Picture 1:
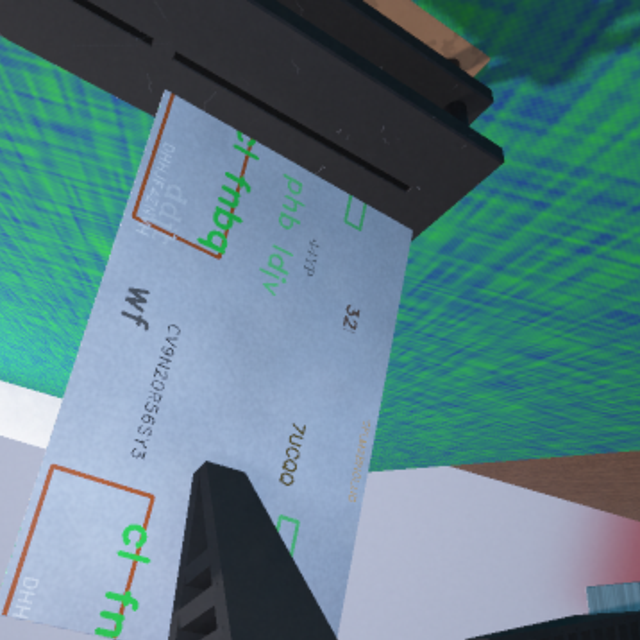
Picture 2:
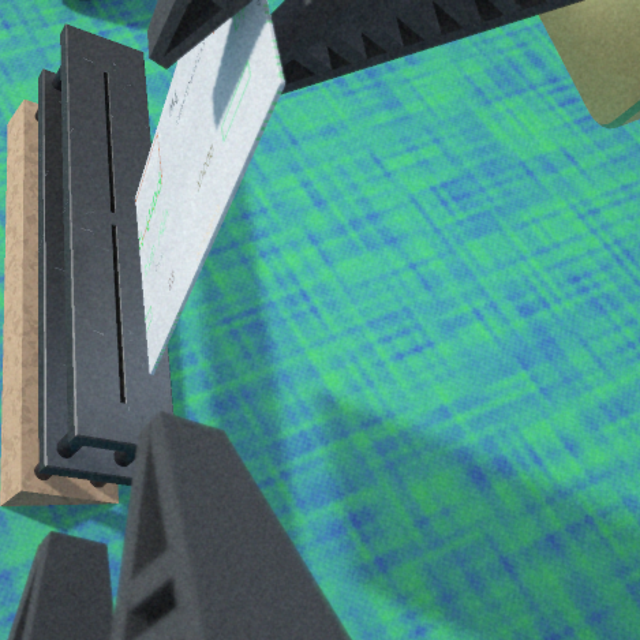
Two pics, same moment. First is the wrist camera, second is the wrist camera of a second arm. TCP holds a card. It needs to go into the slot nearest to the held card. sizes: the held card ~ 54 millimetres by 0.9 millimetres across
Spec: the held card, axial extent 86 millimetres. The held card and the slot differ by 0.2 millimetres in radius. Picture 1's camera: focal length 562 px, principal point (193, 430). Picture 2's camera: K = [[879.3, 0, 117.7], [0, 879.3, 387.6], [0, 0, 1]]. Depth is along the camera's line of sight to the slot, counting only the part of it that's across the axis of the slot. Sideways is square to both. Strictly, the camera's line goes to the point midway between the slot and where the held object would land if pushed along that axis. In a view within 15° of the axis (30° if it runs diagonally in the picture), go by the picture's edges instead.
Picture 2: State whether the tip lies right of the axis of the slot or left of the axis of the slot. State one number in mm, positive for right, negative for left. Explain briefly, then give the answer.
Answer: Tip at (143, 281), slot at (118, 308)
Gap along the axis ≈ 12.5 mm
Pushed straight in, it lands at (121, 307)
Its miss has a component of 1.4 px right
Scale that way ≈ 3.89 px/mm
Offset = 1.4 / 3.89 = 0.4 mm
Answer: 0.4

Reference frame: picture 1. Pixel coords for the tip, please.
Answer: (298, 166)

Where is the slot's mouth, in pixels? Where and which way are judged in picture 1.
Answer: (301, 128)

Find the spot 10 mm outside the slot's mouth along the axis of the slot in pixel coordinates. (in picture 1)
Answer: (299, 163)

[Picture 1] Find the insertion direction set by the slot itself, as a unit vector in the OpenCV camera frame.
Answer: [0.13, -0.88, 0.45]

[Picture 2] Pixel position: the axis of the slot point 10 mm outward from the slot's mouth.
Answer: (136, 288)

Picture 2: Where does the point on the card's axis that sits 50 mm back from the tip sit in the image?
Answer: (199, 131)

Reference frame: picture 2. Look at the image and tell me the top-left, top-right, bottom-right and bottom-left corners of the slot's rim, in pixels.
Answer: (112, 227), (116, 228), (125, 399), (120, 398)

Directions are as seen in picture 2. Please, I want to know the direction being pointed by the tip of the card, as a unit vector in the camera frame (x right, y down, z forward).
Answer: [-0.20, 0.49, 0.85]

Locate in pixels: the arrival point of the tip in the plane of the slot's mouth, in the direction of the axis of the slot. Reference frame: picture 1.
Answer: (301, 122)
